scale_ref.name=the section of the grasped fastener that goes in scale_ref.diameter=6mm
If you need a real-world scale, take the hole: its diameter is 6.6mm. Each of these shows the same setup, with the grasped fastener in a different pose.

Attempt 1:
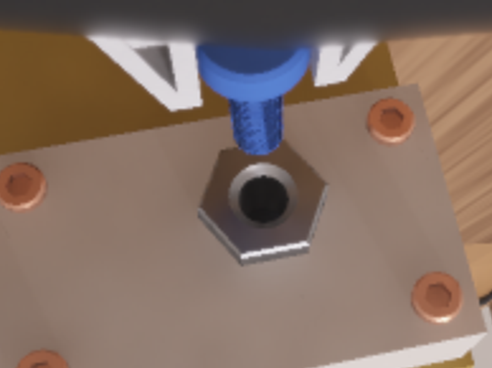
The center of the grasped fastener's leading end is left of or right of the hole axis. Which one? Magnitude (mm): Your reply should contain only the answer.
0.6 mm left
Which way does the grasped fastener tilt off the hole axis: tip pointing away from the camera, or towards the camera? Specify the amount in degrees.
0°

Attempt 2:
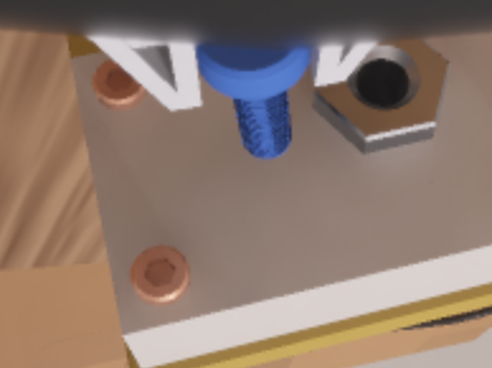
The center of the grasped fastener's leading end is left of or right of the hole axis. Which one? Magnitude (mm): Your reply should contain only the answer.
13.0 mm left
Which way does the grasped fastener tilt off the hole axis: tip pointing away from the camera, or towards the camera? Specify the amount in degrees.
1° away

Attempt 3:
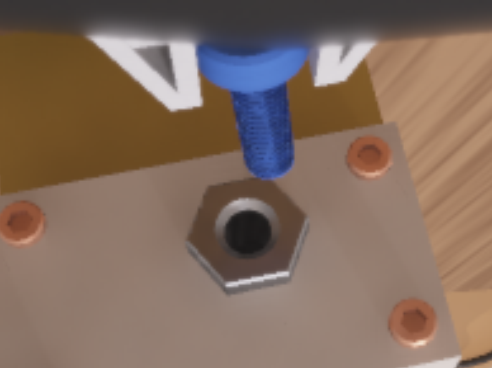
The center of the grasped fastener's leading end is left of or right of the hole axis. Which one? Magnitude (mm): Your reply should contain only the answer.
3.7 mm right
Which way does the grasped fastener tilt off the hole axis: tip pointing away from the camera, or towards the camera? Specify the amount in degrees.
8° towards

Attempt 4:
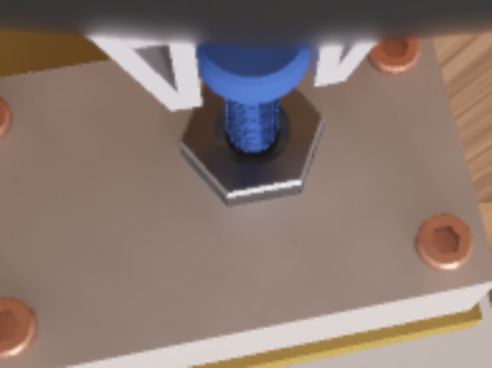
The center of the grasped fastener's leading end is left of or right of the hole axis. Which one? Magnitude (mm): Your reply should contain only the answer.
0.0 mm
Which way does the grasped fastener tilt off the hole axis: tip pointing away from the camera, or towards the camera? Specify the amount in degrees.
0°

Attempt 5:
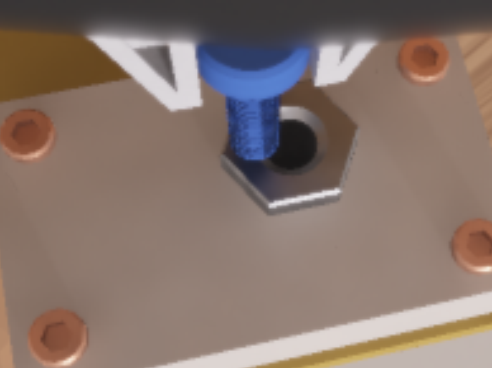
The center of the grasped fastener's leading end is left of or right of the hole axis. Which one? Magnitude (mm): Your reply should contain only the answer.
4.3 mm left
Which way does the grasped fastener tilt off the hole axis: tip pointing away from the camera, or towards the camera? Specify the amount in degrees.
4° towards

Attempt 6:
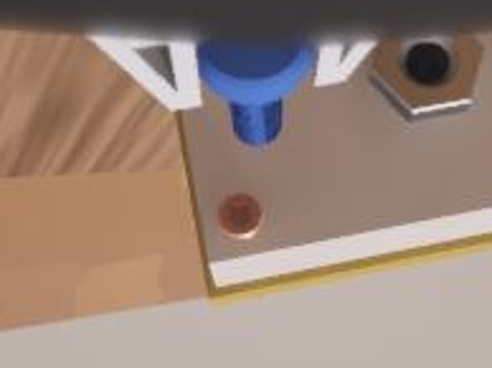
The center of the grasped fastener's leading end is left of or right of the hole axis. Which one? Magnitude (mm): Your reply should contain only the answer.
20.3 mm left
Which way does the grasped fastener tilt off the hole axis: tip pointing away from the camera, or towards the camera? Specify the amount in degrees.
0°
